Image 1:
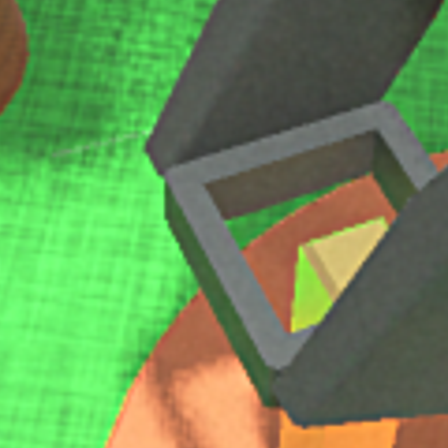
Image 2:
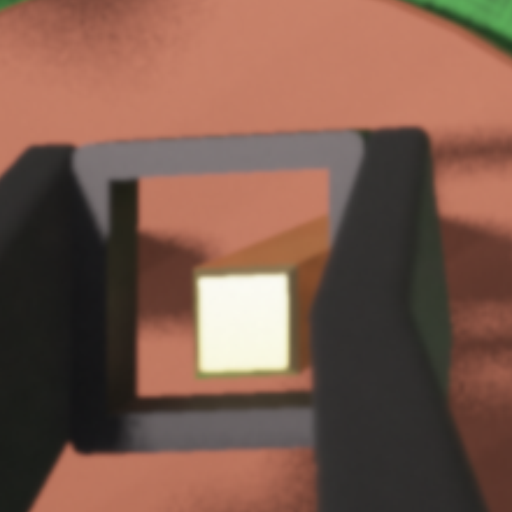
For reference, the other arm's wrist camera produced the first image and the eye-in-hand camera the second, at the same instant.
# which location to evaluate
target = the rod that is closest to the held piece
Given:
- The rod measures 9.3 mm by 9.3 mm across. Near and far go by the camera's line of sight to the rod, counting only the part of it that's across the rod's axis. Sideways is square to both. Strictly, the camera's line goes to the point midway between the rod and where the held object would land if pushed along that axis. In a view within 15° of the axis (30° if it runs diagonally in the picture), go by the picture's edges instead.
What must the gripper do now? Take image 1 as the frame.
It's lined up and straight, so guide it straight on.
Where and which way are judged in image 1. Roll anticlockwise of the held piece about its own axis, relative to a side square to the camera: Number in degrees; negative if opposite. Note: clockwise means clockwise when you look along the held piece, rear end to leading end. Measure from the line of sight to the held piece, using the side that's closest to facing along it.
+32
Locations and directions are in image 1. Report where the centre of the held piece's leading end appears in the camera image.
(328, 269)
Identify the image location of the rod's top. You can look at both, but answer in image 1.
(363, 260)
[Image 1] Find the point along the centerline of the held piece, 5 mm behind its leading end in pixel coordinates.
(333, 238)
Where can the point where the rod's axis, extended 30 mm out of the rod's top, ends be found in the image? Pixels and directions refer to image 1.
(396, 42)
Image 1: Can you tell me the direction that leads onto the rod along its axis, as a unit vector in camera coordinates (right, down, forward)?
[-0.09, 0.64, 0.76]
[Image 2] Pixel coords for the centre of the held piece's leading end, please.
(243, 278)
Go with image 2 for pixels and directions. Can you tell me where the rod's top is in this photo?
(243, 323)
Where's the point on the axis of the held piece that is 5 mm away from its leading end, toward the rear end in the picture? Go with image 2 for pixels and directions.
(225, 287)
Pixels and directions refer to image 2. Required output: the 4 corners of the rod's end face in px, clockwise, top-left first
(200, 279), (285, 276), (286, 366), (201, 370)
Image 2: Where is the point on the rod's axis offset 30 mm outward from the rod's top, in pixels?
(107, 403)
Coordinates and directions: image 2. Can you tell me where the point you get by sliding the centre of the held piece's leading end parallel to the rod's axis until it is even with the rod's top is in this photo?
(244, 278)
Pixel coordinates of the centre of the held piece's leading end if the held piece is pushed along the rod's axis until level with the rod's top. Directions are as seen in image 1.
(328, 271)
